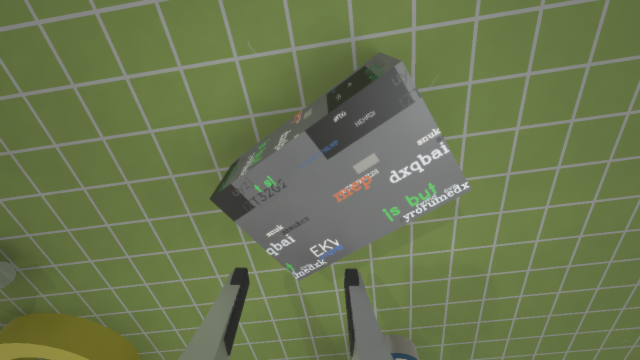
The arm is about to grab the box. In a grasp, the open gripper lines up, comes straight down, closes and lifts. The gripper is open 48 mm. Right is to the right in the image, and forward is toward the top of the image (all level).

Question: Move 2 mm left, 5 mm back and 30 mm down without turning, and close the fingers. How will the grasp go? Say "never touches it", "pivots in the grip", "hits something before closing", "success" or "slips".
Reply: slips

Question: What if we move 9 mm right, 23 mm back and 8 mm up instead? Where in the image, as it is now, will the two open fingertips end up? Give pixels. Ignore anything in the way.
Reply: [268, 319] and [361, 320]
